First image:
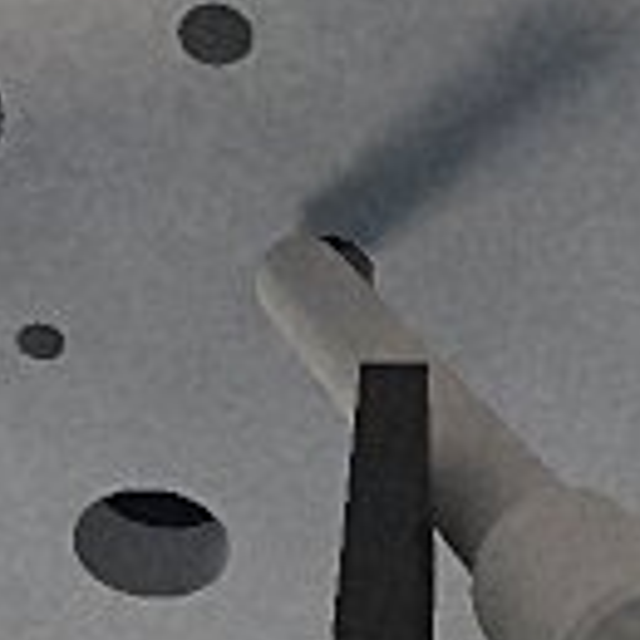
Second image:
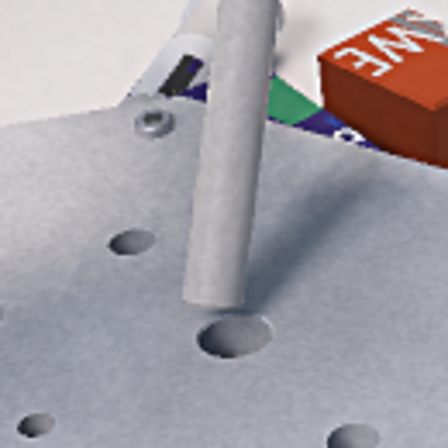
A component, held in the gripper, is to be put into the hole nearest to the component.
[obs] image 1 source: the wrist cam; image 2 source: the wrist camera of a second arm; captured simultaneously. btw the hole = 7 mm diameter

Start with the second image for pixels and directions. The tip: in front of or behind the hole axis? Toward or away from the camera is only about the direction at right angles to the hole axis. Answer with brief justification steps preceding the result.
The second image: tip at (212, 307), hole at (235, 334)
The first image: tip at (297, 276), hole at (324, 277)
Let g be the gap along the axis, d the offset away from the second image's camera, and s the offset to the right in the second image
s ≈ -1.9 mm
In the second image it looks 3.0 mm out along the axis: 0.81 g + 0.58 d = 3.0
In the first image it looks 0.2 mm out along the axis: 0.66 g - 0.75 d + 0.01 s = 0.2
Solving: g = 2.4 mm, d = 1.8 mm
Final answer: behind
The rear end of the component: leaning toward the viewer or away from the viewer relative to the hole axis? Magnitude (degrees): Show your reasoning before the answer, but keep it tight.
If it were straight, the component would be seen about 55° from end-on
It's seen about 84° from end-on
Its rear end leans 84 - 55 = 29° away from the viewer, so its tip points toward the viewer
Final answer: 29° away
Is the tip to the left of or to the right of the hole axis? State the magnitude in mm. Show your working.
Tip at (212, 307), hole at (235, 334)
Gap along the axis ≈ 2.4 mm
Pushed straight in, it lands at (214, 326)
Its miss has a component of 19.3 px to the left
Scale that way ≈ 10.36 px/mm
Offset = 19.3 / 10.36 = 1.9 mm
Final answer: 1.9 mm left
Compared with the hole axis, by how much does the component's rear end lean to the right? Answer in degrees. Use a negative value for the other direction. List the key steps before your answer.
Tip at (212, 307)
20 mm back along its center line: (237, 103)
If it were straight, that would be at (188, 132)
The difference has a component of 53.0 px to the right
At about 10.56 px/mm, that's 53.0 / 10.56 = 5.0 mm
Its rear end leans asin(5.0 / 20) = 14° that way, so its tip points to the left
Final answer: 14
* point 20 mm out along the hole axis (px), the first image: (296, 494)
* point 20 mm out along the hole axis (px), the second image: (212, 160)
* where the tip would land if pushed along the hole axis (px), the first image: (300, 253)
